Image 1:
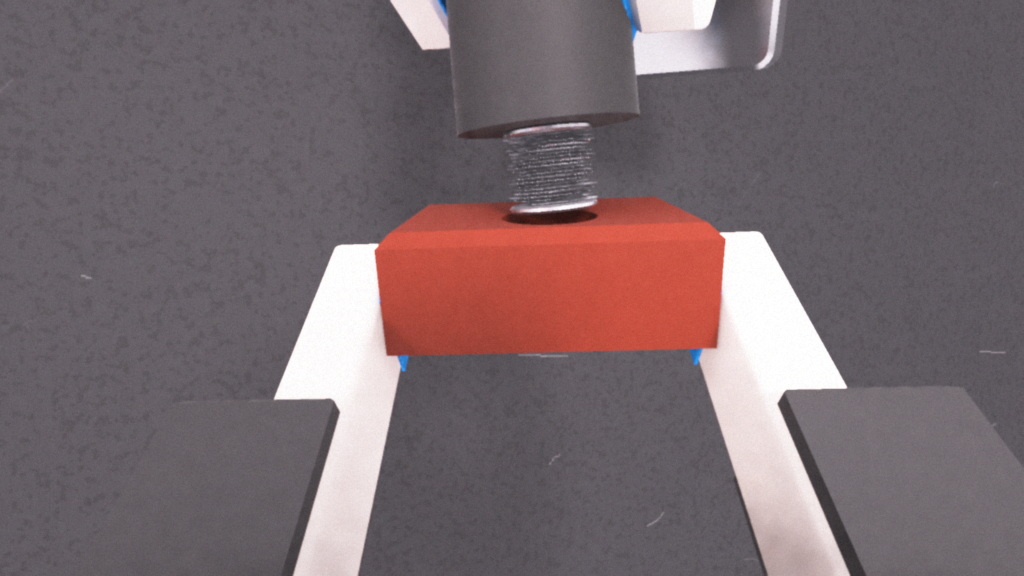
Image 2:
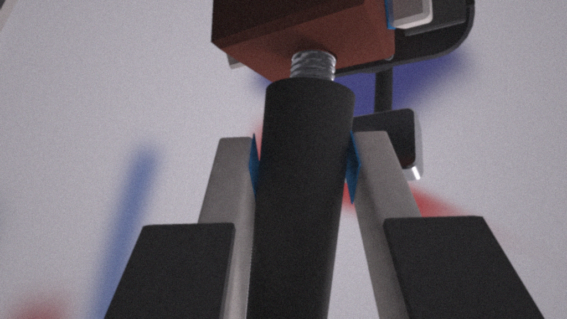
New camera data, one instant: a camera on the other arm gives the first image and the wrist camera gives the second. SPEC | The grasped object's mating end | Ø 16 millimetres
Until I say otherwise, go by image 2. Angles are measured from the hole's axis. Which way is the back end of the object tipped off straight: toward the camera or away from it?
The back end is tipped toward the camera.

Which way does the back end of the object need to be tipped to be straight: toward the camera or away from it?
The back end needs to be tipped away from the camera.

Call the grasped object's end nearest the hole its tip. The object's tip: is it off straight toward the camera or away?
Away, by 2°.

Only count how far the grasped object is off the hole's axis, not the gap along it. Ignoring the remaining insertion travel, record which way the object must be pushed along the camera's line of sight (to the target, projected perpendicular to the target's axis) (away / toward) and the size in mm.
Away, 2.7 mm

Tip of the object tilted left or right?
Right

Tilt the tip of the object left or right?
Left

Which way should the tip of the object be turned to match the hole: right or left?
Left
